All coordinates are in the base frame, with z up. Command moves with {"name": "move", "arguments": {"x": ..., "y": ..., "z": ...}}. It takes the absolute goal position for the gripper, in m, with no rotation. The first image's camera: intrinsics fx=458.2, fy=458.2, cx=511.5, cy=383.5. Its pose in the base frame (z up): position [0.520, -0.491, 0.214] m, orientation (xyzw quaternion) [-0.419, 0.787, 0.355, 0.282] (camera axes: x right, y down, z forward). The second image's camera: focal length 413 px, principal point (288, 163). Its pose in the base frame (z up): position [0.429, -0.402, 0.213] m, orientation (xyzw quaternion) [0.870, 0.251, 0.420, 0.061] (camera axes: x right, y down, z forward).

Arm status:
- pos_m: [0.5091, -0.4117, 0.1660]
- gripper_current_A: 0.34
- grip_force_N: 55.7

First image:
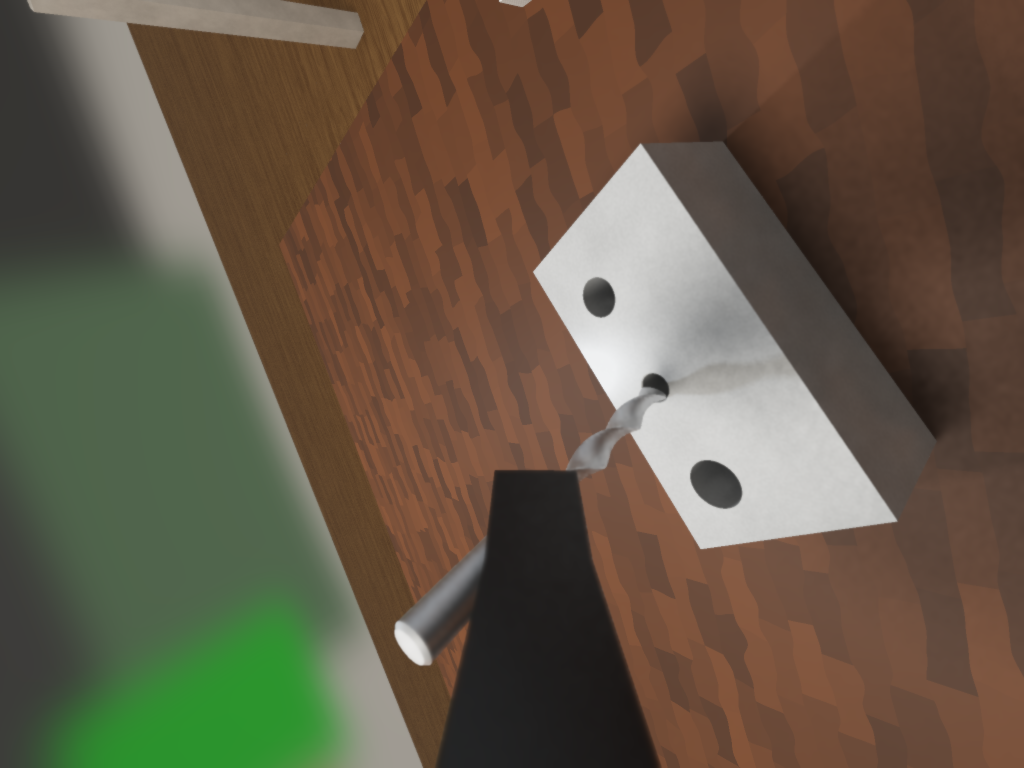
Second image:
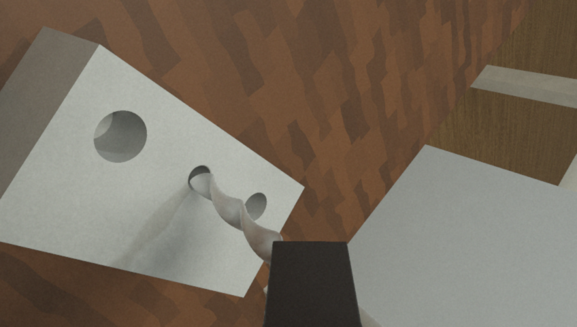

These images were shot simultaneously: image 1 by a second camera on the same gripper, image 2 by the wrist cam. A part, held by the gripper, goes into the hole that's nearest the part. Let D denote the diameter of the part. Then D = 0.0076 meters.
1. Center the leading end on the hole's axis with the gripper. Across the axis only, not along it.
{"name": "move", "arguments": {"x": 0.5103, "y": -0.4117, "z": 0.1660}}
